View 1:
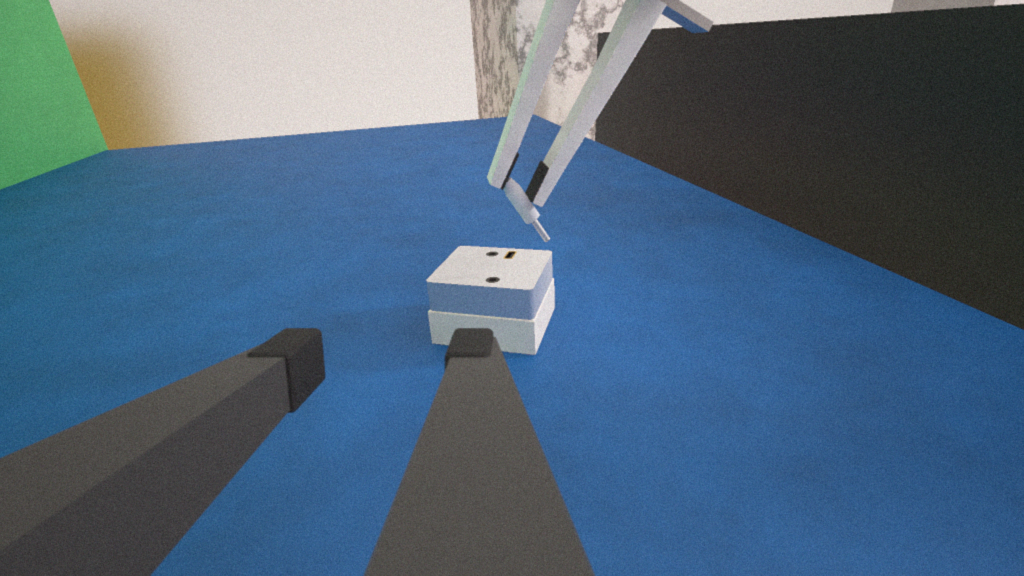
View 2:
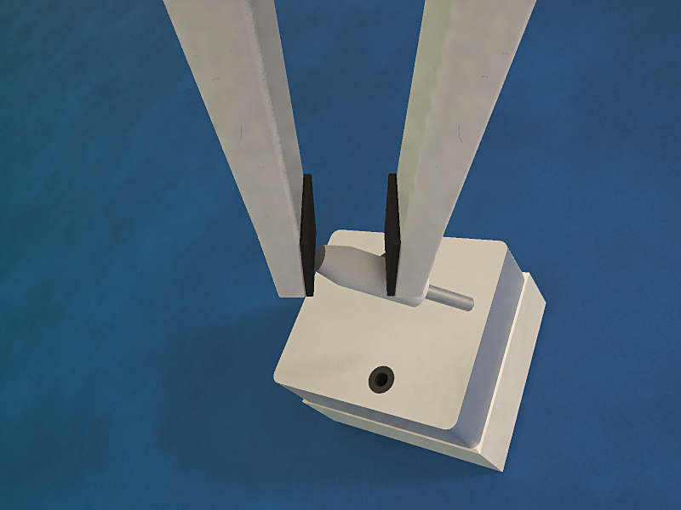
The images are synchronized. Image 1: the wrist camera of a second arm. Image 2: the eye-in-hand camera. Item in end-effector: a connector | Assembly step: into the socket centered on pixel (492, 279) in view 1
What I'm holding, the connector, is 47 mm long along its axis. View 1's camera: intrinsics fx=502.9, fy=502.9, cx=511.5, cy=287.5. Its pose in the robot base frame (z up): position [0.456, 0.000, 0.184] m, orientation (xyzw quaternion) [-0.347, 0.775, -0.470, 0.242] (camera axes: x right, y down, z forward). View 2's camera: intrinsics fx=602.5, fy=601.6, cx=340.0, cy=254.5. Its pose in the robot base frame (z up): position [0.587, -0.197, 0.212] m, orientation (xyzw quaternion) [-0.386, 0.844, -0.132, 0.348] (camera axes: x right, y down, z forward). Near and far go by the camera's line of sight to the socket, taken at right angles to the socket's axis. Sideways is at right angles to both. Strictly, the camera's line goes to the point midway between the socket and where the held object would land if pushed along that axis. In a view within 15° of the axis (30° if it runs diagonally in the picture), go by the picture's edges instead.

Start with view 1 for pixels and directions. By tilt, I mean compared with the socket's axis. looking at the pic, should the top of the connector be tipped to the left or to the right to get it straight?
right
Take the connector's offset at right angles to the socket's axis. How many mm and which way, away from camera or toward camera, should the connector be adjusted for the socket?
12.1 mm toward the camera.
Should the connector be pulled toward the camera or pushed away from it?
pulled
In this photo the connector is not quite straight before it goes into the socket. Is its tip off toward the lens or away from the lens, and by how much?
Away from the lens, 5°
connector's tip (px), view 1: (547, 240)
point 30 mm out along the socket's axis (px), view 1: (489, 235)
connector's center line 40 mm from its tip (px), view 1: (513, 190)
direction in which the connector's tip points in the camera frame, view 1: [0.55, 0.71, 0.44]
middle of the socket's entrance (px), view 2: (381, 379)
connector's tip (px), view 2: (470, 305)
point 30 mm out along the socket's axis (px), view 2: (334, 343)
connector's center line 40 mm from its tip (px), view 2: (345, 265)
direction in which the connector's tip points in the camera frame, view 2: [0.87, 0.28, 0.41]
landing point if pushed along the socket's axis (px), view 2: (493, 334)
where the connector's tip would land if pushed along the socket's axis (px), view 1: (548, 269)
